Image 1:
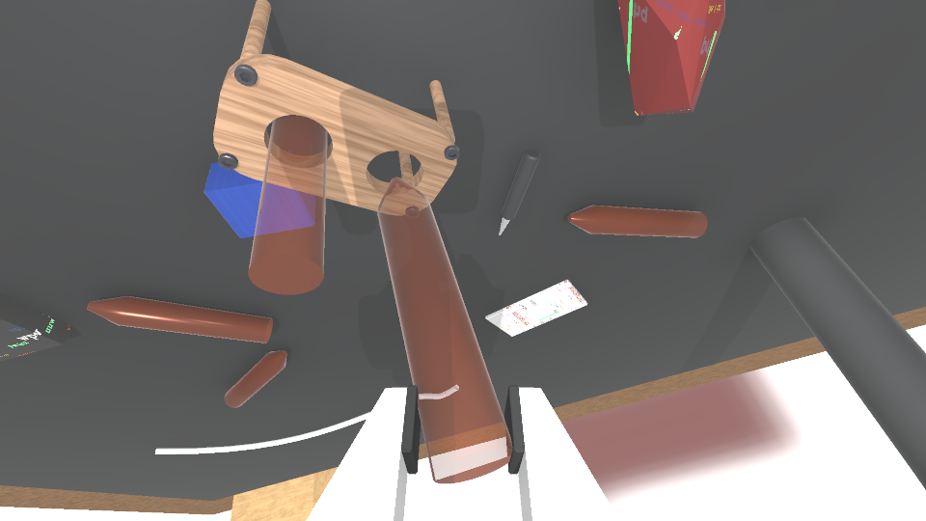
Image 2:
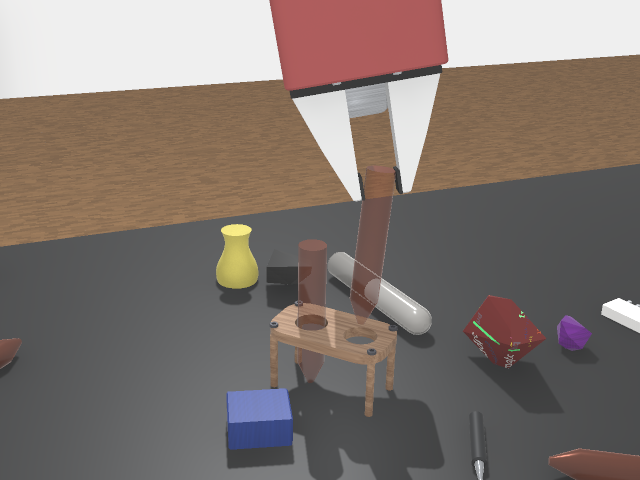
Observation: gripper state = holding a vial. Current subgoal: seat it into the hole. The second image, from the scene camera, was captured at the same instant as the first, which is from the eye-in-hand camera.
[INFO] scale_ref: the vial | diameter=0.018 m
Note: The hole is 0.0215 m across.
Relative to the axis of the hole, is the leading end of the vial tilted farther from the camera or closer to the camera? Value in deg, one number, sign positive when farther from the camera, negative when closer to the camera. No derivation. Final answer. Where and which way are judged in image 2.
-6

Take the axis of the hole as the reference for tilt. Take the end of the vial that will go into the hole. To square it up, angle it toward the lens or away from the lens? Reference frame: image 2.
Away from the lens

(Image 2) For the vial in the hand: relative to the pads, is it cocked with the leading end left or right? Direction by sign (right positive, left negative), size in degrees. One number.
-16

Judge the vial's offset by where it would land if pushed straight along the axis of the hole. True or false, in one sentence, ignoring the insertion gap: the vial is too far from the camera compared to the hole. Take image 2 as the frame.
True, it is too far from the camera.

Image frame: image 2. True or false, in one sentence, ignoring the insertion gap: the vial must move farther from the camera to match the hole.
False, it must not move farther from the camera.

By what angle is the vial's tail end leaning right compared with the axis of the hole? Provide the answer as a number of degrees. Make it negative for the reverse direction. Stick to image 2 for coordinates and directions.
+5

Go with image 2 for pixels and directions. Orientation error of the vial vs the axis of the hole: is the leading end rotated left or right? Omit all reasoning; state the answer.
Left
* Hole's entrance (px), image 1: (395, 173)
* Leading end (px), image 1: (396, 182)
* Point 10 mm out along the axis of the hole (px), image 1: (397, 192)
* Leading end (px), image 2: (360, 323)
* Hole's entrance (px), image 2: (360, 335)
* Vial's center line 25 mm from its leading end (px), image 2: (365, 286)
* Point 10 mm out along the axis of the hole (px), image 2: (360, 321)
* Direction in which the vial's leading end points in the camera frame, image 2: [-0.11, 0.95, 0.30]
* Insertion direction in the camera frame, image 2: [-0.02, 0.92, 0.40]
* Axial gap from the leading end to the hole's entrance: 7.6 mm
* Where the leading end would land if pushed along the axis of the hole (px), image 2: (360, 333)
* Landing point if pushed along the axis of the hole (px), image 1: (394, 168)
